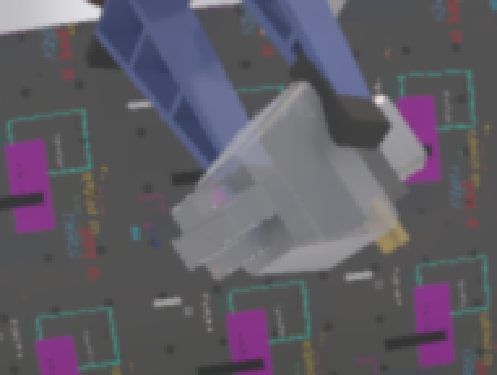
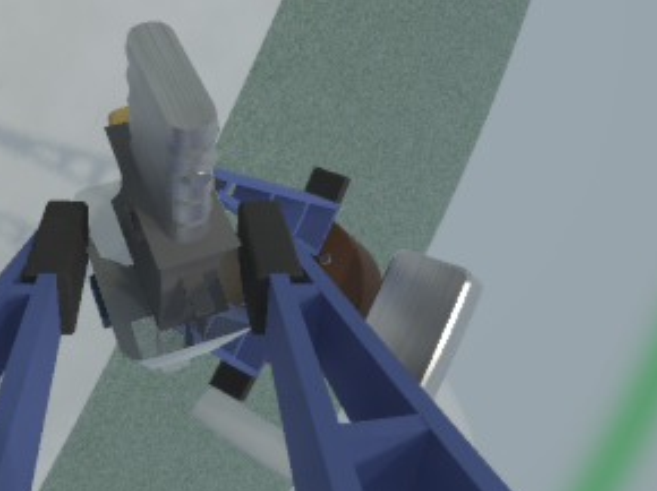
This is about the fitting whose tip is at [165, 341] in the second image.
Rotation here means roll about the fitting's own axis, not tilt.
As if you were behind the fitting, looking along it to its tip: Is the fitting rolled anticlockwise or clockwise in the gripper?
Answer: anticlockwise

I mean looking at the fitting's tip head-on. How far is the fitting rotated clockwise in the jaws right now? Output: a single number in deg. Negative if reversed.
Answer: +19

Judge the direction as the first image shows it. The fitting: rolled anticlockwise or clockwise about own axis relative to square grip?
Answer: clockwise
